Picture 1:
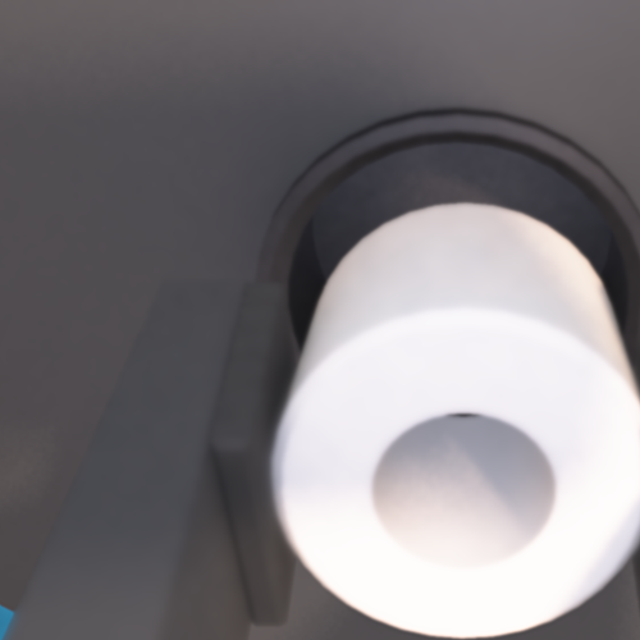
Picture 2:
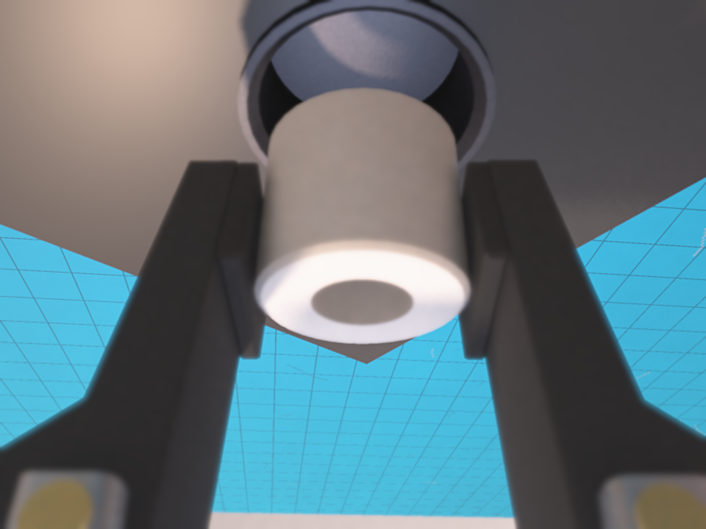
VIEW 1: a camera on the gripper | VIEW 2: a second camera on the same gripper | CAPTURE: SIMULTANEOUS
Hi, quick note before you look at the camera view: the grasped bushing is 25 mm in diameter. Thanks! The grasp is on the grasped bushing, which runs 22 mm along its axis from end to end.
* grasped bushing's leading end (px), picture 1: (463, 352)
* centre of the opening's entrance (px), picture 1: (456, 317)
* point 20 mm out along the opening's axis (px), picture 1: (449, 449)
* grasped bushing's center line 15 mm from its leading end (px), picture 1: (463, 441)
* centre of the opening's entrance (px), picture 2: (366, 117)
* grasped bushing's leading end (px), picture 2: (362, 158)
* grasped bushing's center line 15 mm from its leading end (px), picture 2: (362, 252)
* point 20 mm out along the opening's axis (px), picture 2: (370, 225)
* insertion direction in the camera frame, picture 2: [-0.01, -0.80, 0.59]
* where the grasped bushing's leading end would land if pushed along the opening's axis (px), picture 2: (361, 121)
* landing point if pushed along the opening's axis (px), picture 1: (465, 310)
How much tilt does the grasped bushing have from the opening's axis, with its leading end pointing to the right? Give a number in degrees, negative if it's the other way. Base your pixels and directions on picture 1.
-1
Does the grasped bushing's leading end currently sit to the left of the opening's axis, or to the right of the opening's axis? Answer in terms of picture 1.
right
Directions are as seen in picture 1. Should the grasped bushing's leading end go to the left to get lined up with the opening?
yes
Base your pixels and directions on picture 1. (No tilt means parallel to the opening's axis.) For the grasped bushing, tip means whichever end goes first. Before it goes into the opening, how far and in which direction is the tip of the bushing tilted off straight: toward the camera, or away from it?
6° away from the camera
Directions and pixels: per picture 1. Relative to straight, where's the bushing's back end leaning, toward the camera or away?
It's leaning toward the camera.
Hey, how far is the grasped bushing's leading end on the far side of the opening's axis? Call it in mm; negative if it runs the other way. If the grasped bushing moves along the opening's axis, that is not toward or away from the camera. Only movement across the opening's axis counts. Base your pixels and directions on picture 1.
-0.8
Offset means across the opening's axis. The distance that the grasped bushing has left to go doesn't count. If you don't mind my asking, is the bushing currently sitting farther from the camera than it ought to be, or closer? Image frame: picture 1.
closer
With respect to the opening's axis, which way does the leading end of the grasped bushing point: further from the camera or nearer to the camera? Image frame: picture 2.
nearer
